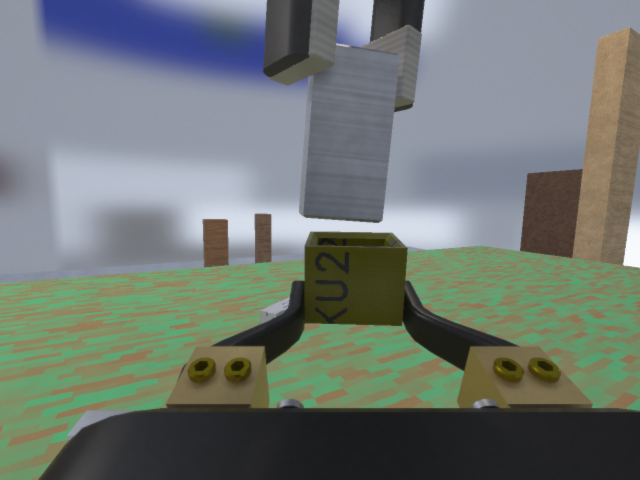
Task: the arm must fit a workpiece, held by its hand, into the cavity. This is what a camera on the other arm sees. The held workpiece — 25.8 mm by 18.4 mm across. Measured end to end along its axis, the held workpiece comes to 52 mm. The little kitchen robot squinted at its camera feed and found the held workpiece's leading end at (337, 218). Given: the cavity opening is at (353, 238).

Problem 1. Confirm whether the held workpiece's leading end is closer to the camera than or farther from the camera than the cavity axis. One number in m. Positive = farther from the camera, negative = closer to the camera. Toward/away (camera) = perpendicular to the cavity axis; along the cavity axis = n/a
-0.0046

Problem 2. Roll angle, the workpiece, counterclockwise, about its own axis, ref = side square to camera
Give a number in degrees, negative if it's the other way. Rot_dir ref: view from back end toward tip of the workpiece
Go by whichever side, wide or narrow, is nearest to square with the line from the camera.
12

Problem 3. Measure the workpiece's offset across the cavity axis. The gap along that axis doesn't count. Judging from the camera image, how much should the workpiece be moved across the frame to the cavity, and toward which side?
5.7 mm toward the right

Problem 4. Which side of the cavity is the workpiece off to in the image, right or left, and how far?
Left, 5.7 mm

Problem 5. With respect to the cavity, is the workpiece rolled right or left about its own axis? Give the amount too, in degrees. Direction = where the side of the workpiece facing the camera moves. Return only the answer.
right, 11°

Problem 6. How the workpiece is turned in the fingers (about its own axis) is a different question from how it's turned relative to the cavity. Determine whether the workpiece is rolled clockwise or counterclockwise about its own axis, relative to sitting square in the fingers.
clockwise

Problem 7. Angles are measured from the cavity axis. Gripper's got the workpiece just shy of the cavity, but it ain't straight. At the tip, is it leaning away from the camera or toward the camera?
Toward

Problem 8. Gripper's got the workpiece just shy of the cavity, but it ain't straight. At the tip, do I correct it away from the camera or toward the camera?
Away

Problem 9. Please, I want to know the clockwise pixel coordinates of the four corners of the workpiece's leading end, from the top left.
(301, 215), (363, 219), (378, 223), (305, 217)

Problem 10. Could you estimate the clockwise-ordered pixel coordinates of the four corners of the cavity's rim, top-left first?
(318, 233), (385, 234), (394, 245), (315, 244)

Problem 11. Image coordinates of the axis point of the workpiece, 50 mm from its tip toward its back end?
(350, 66)

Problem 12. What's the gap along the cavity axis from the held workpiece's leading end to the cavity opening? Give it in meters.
0.0079 m

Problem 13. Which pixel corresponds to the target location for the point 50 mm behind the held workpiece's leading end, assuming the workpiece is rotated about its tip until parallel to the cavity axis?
(340, 59)
